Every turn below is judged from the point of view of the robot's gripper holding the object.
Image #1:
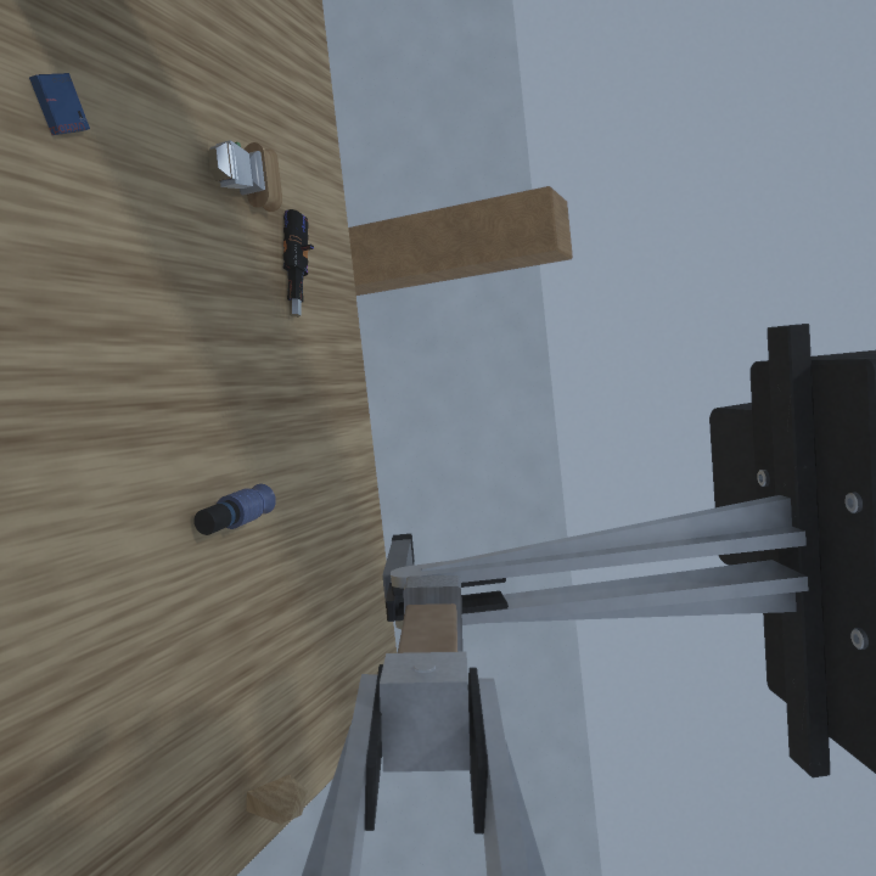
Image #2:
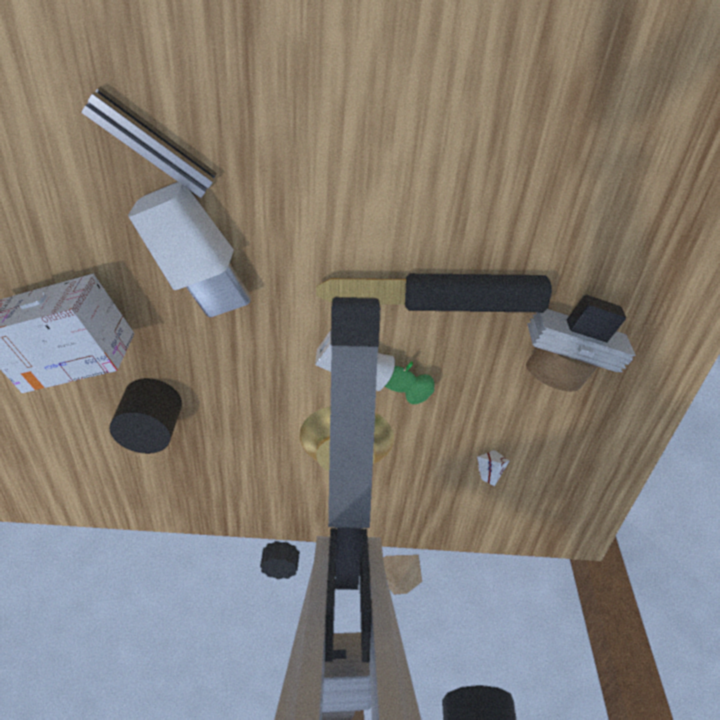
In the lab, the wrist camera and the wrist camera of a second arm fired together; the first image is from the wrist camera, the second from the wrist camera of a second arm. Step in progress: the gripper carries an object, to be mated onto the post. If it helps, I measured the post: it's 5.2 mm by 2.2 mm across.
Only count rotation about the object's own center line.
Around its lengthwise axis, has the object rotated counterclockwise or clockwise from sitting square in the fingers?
Counterclockwise
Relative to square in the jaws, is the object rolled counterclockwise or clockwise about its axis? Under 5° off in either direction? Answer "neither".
neither
